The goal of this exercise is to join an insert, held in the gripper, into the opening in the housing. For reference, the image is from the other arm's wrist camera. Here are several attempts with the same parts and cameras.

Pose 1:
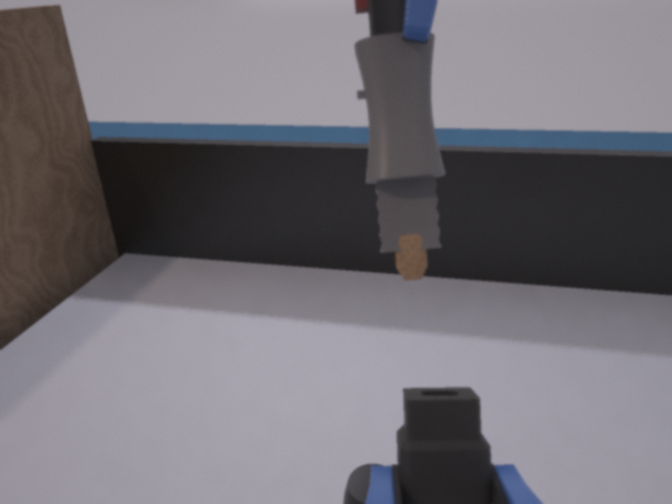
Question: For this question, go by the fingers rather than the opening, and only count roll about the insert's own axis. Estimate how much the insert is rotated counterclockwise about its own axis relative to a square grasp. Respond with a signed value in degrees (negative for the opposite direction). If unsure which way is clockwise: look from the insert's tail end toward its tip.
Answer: -3

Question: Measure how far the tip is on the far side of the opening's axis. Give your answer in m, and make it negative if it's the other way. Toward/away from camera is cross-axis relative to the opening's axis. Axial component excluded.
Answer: 0.0048

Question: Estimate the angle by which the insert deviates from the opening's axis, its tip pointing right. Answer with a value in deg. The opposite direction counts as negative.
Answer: 3

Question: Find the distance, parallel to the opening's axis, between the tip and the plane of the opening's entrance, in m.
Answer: 0.0212 m

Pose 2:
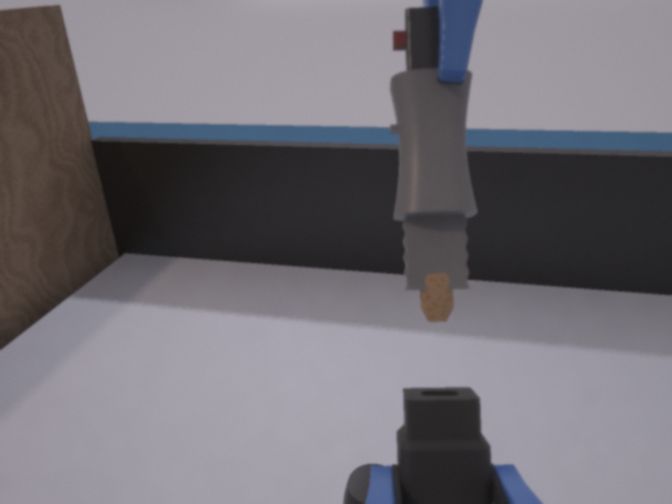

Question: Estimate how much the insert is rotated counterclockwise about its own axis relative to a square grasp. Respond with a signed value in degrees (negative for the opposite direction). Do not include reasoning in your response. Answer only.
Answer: 0

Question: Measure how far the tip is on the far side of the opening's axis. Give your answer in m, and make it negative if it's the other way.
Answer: 0.0000

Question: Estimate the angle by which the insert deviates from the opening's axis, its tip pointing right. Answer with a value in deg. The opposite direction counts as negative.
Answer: 0

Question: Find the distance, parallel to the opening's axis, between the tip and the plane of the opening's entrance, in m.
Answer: 0.0133 m

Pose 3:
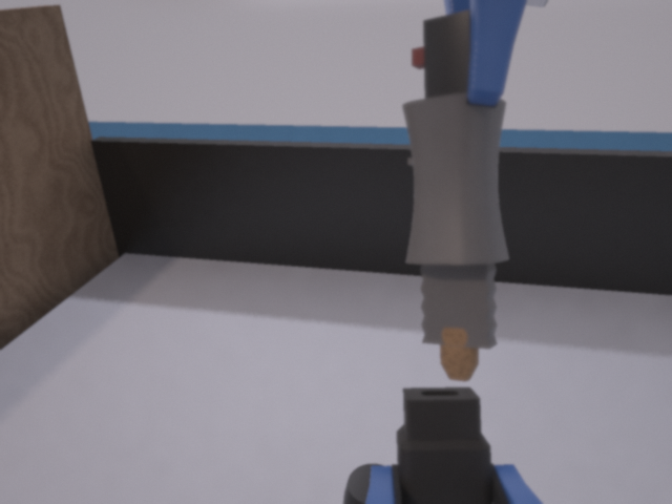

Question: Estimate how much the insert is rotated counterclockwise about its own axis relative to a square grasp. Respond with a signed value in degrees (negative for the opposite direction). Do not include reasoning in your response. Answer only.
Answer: -29

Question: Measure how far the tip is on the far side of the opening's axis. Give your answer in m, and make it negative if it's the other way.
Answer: -0.0105

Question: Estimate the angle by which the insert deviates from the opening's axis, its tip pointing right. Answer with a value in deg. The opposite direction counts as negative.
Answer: -1

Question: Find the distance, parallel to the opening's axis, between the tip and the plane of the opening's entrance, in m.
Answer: 0.0044 m
